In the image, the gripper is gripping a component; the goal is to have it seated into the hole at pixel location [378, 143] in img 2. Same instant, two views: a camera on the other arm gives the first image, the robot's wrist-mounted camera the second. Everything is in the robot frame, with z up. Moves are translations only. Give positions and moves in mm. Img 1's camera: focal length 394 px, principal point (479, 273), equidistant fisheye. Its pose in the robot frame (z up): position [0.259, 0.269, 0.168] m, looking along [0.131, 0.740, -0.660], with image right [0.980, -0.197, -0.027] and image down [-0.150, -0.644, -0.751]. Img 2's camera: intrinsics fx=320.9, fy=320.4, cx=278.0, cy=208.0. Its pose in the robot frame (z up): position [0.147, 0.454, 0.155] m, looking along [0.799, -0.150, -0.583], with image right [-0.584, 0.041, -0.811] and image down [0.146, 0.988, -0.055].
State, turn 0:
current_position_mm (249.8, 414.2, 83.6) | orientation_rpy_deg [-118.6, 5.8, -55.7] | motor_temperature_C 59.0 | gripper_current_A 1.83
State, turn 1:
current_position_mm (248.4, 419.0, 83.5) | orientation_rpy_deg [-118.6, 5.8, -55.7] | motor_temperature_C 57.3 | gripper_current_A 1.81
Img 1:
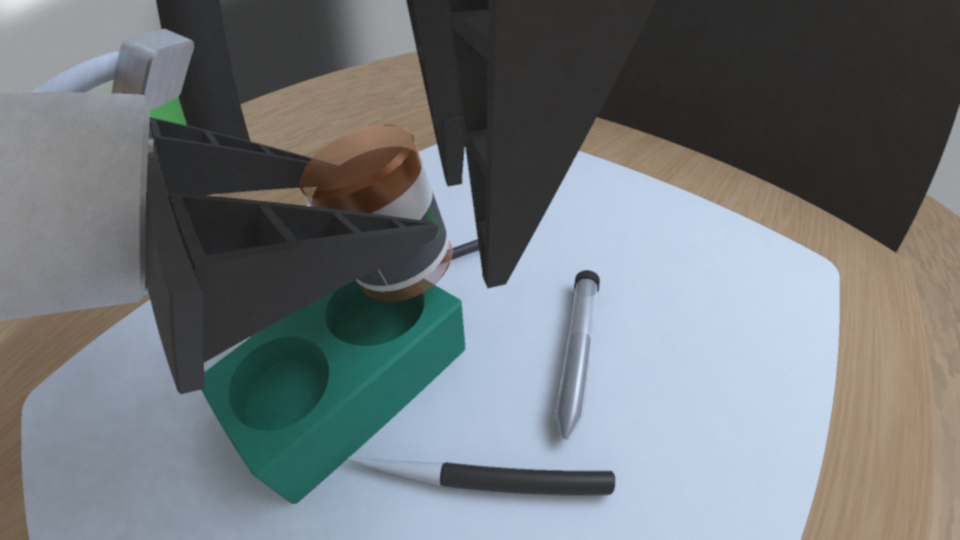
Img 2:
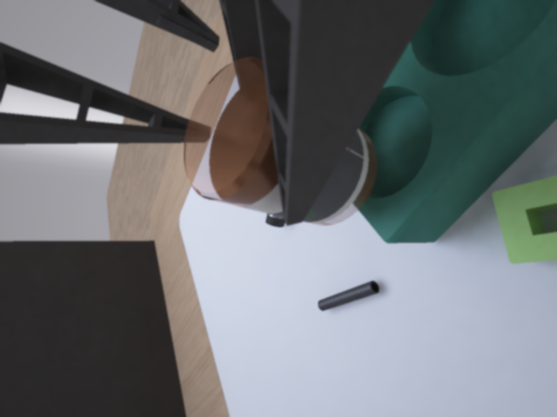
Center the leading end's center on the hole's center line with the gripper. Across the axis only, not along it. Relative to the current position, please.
(-18.1, -12.0, 0.0)
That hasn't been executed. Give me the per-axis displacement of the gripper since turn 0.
(-1.4, 4.8, -0.1)
